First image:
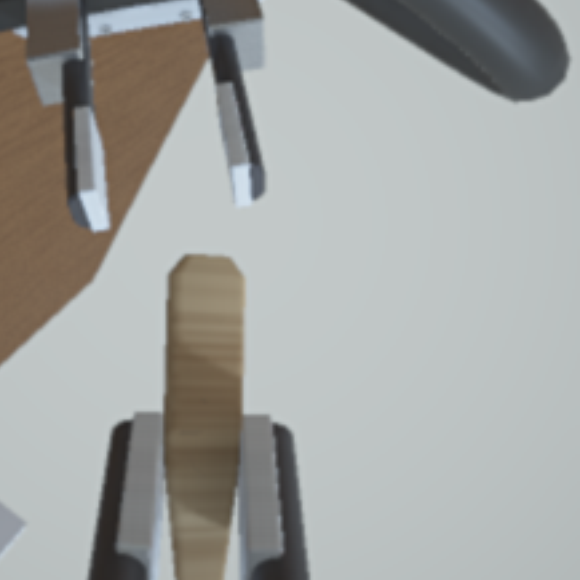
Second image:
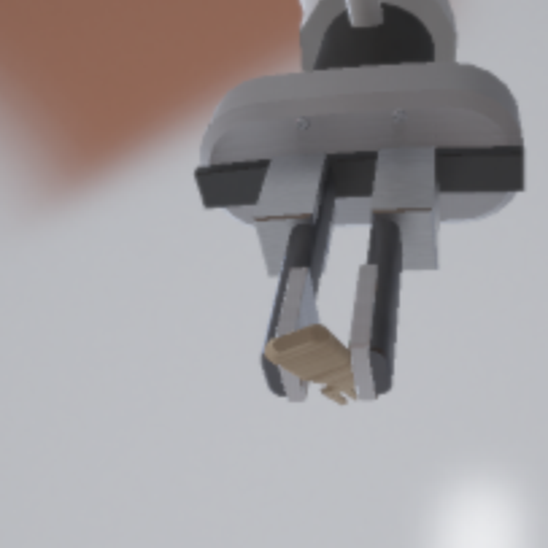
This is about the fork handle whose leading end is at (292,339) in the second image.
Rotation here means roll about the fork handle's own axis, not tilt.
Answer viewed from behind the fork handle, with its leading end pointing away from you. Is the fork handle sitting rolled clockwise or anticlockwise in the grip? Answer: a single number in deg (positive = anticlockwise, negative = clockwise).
-18
